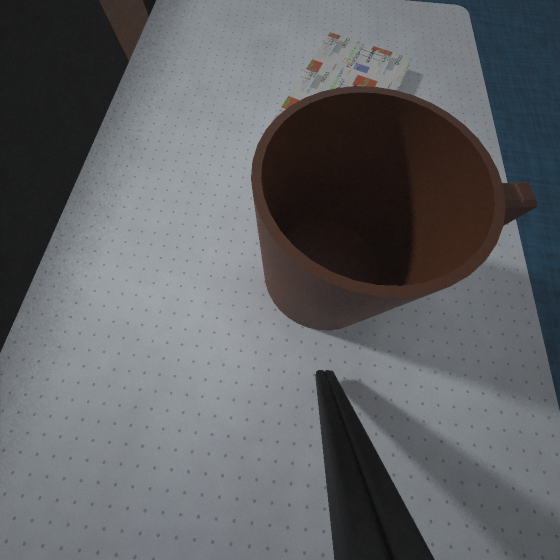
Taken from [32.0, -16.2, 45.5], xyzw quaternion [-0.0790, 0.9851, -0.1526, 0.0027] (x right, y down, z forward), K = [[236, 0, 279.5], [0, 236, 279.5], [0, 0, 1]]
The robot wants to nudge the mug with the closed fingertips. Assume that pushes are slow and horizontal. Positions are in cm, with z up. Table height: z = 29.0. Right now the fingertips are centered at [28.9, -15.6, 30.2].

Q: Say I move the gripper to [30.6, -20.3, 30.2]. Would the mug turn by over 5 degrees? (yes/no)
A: yes
